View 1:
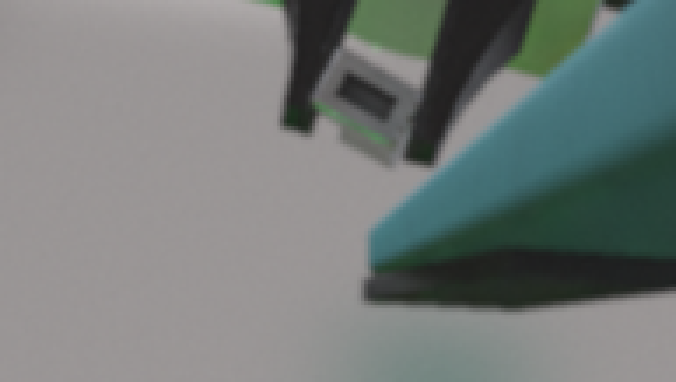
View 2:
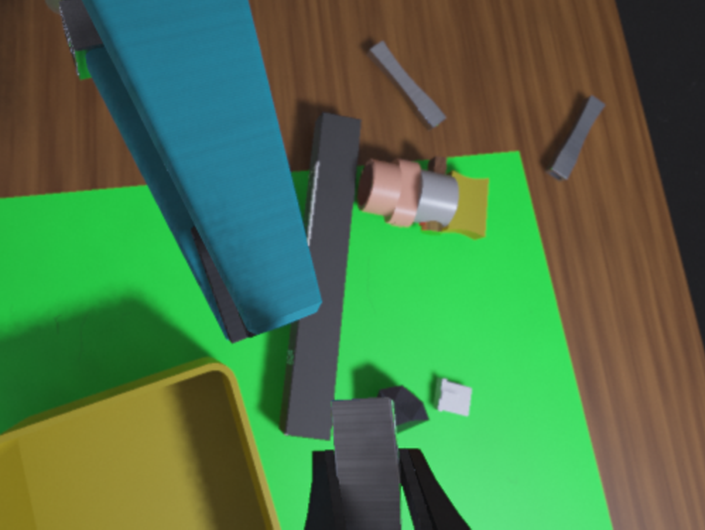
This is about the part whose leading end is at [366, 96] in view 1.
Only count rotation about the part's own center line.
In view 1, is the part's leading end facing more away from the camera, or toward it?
Toward
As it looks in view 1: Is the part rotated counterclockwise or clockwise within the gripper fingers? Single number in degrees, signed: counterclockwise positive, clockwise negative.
-14
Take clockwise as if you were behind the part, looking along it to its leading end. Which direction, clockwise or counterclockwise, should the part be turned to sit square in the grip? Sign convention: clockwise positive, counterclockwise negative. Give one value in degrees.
14
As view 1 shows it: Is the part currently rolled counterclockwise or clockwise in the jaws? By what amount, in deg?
Clockwise, 14 degrees
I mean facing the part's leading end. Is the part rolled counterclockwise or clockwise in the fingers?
Clockwise
